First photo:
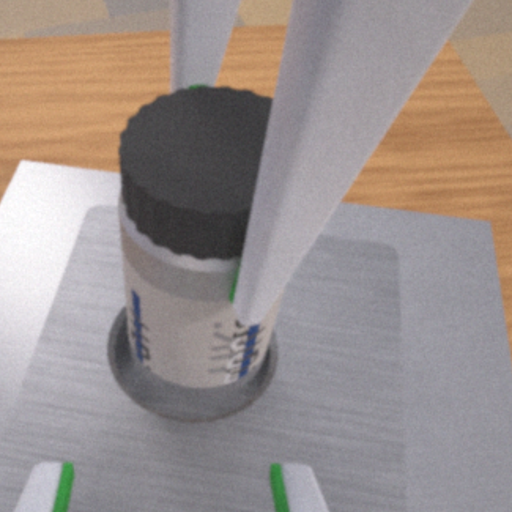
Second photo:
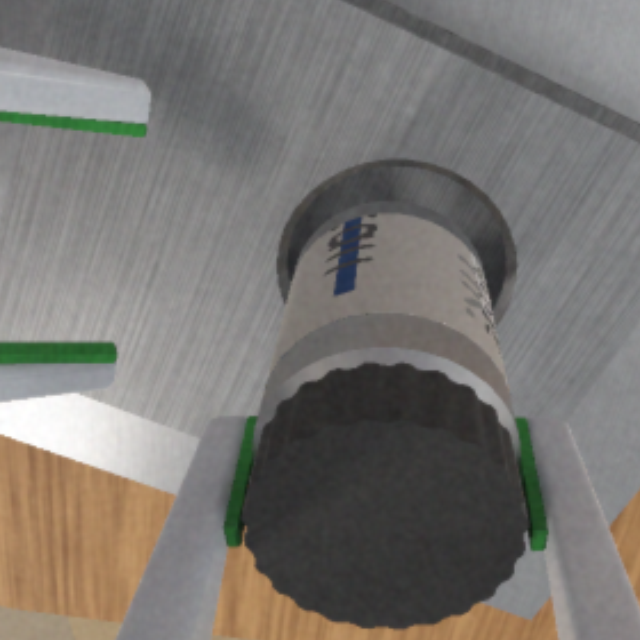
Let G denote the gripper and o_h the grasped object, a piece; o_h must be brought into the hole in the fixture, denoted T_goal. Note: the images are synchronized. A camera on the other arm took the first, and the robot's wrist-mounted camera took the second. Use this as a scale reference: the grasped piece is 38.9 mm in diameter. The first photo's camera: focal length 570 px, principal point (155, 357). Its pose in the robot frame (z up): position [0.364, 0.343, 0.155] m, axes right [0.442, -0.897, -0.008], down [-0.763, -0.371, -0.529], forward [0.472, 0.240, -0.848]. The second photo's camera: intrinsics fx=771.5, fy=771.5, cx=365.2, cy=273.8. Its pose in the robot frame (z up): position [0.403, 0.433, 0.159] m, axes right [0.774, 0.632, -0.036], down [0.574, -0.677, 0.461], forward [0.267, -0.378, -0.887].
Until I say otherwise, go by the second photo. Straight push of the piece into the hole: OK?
Yes. It's lined up and straight, so slide it straight in.
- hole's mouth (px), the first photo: (192, 345)
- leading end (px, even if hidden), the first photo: (197, 342)
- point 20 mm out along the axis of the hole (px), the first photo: (195, 303)
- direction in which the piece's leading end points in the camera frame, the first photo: [0.01, 0.53, 0.85]
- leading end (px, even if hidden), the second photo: (388, 284)
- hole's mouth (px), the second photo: (396, 273)
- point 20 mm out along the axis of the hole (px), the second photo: (396, 323)
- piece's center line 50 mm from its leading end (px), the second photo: (385, 442)
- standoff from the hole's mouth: 3 mm
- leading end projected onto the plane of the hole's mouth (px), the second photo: (389, 277)
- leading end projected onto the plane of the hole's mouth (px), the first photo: (196, 348)
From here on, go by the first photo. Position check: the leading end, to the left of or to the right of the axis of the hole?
right
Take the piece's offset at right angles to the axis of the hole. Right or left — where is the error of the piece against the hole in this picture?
Right
